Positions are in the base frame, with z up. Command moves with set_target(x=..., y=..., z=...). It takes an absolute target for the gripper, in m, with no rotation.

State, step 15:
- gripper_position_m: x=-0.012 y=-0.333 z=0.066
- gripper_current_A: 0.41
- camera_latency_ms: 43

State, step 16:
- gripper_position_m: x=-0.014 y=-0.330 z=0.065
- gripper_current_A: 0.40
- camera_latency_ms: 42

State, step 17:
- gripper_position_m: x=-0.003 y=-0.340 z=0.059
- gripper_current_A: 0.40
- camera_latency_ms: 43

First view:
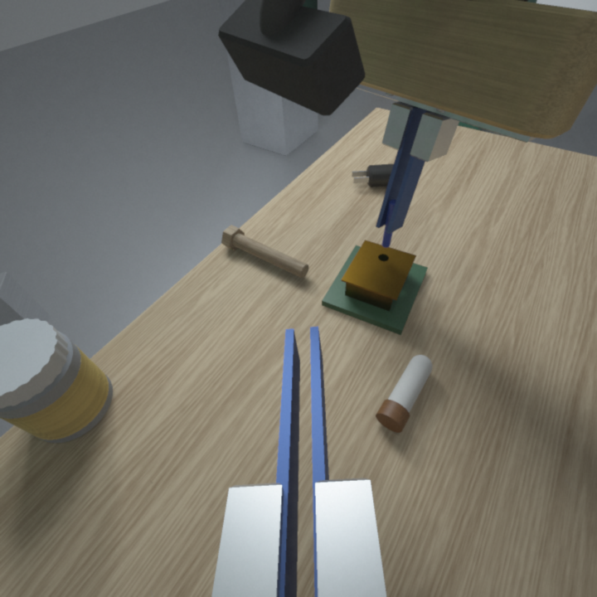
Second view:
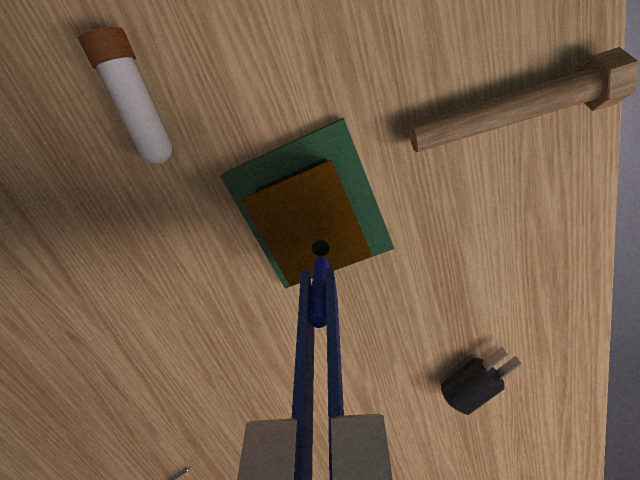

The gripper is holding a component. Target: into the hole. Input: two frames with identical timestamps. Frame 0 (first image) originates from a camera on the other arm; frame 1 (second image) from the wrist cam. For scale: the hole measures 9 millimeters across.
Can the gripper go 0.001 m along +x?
set_target(x=-0.002, y=-0.340, z=0.059)

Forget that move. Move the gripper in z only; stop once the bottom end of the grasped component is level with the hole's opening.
set_target(x=-0.003, y=-0.340, z=0.046)
